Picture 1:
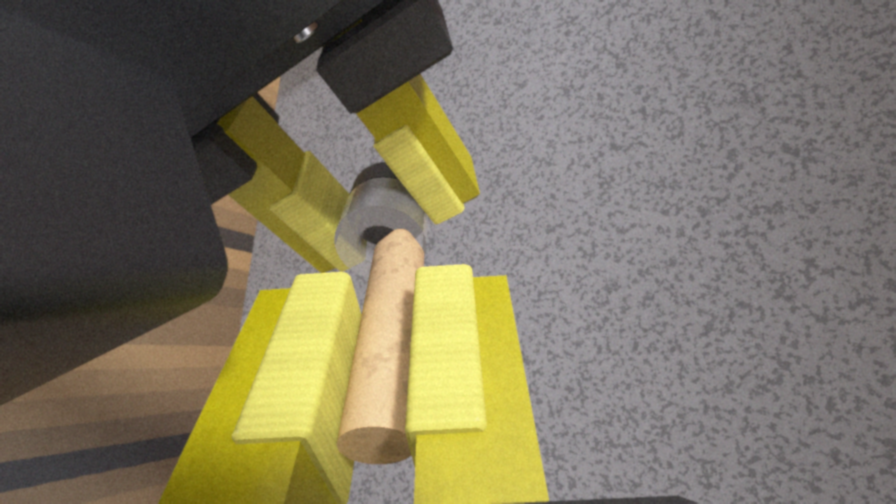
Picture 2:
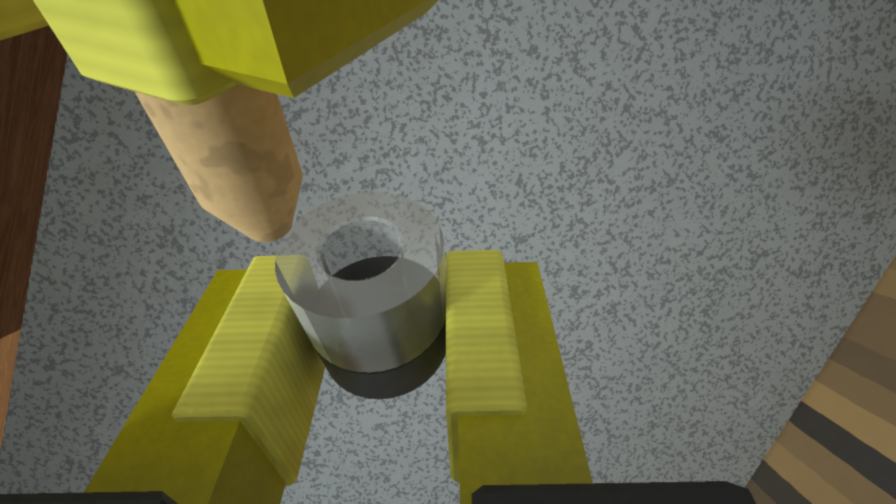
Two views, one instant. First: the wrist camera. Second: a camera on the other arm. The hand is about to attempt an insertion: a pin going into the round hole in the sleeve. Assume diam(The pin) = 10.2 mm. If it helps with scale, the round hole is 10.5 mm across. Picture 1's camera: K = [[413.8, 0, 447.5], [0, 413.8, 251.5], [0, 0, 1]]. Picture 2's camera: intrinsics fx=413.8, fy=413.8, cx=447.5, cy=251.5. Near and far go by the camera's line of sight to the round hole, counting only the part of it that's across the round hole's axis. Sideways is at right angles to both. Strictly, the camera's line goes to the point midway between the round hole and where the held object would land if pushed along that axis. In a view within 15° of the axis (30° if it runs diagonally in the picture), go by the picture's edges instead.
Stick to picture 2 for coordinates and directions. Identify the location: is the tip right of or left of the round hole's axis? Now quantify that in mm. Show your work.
Tip at x=270, y=227, round hole at x=360, y=246
Gap along the axis ≈ 6.9 mm
Pushed straight in, it lands at x=290, y=266
Its miss has a component of 72.9 px left
Scale that way ≈ 8.14 px/mm
Offset = 72.9 / 8.14 = 9.0 mm
Answer: 9.0 mm left

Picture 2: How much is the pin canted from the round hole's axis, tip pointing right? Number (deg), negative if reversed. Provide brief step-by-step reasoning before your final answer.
Tip at x=270, y=227
10 mm back along its center line: x=236, y=150
If it were straight, that would be at x=233, y=153
The difference has a component of 3.9 px right
At about 11.32 px/mm, that's 3.9 / 11.32 = 0.3 mm
Its rear end leans asin(0.3 / 10) = 2° that way, so its tip points left
Answer: -2
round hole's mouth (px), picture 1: x=380, y=245
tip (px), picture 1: x=401, y=237
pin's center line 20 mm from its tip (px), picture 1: x=393, y=305
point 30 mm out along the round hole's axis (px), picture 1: x=361, y=342
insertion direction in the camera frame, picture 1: [-0.01, -0.59, 0.81]
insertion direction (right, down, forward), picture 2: [0.03, 0.66, 0.75]
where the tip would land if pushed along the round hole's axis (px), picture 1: x=403, y=220
